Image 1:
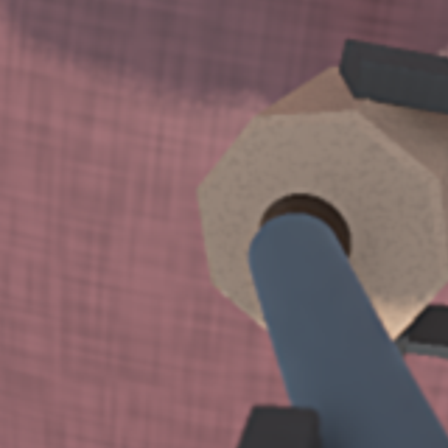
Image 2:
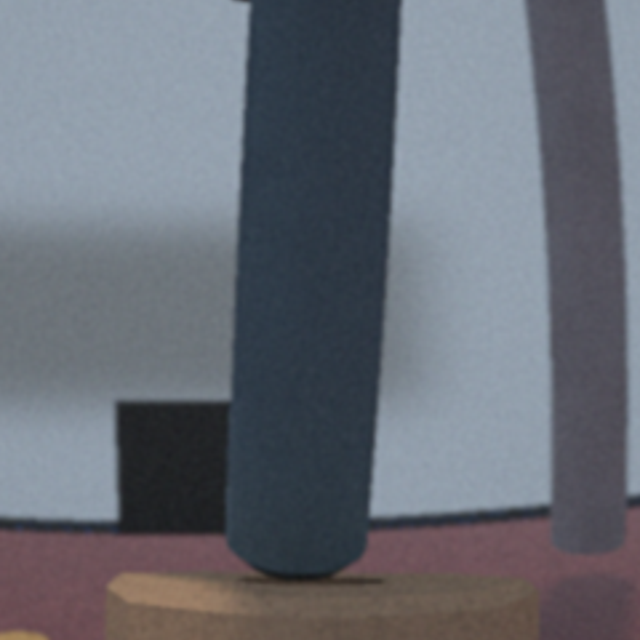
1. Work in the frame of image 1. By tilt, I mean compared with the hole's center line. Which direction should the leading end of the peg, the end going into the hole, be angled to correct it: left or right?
right
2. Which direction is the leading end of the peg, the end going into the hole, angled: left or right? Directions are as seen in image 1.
left
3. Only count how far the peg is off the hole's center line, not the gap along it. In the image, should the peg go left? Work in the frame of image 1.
No
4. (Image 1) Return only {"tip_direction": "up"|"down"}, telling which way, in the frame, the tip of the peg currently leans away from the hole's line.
{"tip_direction": "up"}
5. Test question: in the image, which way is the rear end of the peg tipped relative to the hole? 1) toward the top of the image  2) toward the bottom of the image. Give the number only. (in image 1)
2
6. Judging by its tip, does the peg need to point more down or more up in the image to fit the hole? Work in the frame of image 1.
down
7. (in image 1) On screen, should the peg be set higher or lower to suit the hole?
higher
